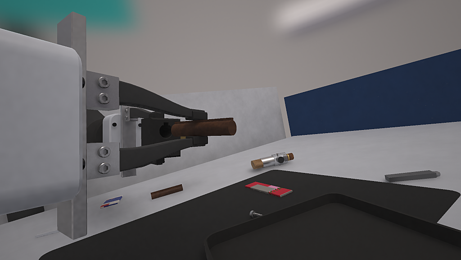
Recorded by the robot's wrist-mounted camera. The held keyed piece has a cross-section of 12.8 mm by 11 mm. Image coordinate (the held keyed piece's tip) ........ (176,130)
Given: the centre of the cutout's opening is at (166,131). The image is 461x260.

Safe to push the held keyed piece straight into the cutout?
Not yet. Swing the held keyed piece's tail end 12.8° to the near side, pivoting on its tip. Then slide it straight in.
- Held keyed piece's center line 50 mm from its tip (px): (222,128)
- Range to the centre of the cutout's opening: 20.9 cm
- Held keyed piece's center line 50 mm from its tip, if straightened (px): (211,128)
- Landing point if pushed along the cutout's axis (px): (166,130)
